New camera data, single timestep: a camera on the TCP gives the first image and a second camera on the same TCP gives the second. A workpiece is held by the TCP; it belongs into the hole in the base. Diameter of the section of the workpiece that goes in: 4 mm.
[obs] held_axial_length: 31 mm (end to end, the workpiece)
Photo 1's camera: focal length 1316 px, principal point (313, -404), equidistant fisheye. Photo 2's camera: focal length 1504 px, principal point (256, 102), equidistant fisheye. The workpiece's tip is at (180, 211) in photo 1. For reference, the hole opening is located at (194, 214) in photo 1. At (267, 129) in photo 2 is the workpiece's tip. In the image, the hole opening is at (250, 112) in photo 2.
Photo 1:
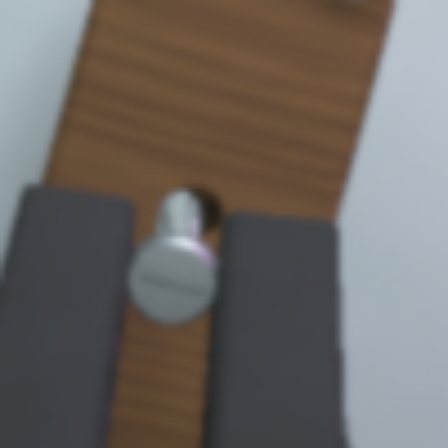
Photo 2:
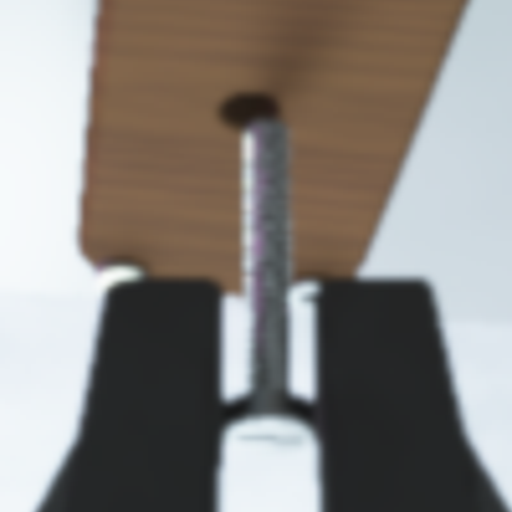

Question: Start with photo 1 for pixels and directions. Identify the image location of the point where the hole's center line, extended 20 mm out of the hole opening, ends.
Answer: (191, 256)

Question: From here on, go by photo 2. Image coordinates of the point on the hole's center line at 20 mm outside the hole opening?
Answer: (251, 304)

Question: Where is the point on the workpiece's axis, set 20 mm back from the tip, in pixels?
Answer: (268, 323)

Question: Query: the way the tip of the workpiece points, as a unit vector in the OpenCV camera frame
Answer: [0.00, -0.80, 0.61]

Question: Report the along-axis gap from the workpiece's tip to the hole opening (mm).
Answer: 1.6

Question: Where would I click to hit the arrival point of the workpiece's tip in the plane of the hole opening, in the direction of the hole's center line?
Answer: (267, 115)

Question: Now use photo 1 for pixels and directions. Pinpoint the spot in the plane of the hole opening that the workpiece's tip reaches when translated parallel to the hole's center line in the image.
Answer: (180, 208)

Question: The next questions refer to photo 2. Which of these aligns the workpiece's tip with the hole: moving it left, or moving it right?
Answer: left
